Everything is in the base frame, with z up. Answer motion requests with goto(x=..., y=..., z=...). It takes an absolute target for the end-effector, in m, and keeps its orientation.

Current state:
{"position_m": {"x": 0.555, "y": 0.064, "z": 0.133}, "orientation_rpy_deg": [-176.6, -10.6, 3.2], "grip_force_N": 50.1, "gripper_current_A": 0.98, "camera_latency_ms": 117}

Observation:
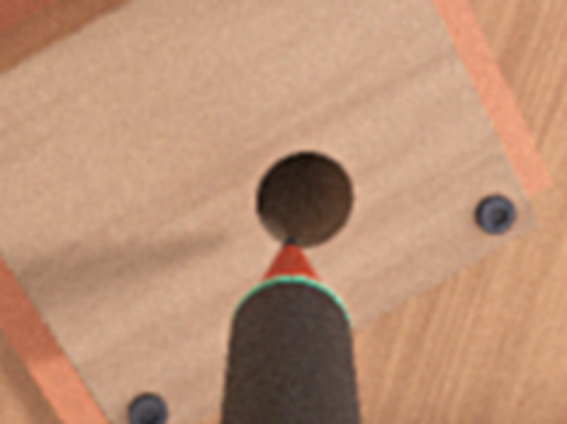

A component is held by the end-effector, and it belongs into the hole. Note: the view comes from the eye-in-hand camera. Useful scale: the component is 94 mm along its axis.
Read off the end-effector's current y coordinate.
0.064
